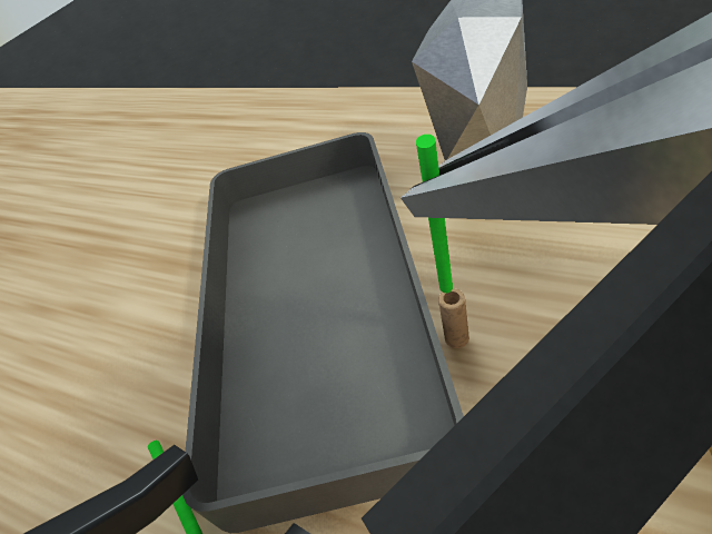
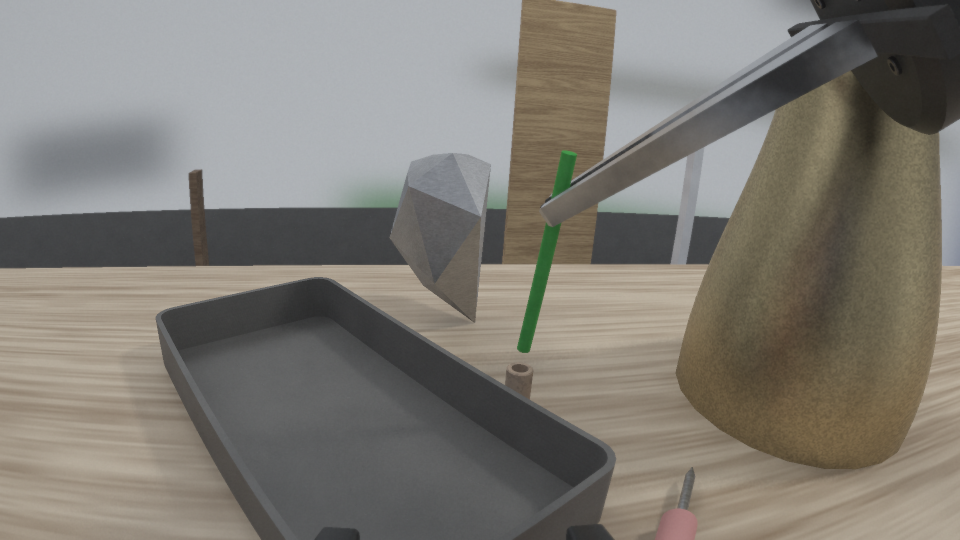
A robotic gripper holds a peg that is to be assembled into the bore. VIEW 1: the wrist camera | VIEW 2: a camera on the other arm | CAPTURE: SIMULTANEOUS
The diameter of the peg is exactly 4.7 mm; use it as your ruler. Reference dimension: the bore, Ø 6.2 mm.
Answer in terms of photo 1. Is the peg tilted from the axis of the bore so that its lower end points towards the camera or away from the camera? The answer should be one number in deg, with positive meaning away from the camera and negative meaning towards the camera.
10
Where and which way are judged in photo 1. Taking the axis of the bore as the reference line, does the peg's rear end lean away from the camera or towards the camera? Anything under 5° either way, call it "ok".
towards
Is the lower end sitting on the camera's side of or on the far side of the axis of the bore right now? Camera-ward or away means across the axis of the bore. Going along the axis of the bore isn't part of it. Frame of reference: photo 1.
camera's side
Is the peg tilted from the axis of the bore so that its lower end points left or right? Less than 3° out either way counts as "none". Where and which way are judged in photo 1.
none
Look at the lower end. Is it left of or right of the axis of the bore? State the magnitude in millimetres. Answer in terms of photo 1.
left, 1.3 mm
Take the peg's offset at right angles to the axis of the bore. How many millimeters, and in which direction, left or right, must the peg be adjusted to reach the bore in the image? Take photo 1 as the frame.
1.3 mm, right
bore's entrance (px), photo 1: (451, 297)
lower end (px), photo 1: (446, 287)
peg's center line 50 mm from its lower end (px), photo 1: (433, 195)
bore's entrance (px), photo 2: (520, 368)
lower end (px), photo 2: (523, 349)
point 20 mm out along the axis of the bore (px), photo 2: (525, 317)
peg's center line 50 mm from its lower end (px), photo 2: (555, 215)
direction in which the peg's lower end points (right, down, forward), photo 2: [-0.16, 0.87, 0.46]
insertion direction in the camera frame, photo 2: [-0.06, 0.94, 0.34]
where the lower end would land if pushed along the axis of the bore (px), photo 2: (520, 371)
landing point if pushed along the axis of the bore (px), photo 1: (448, 303)
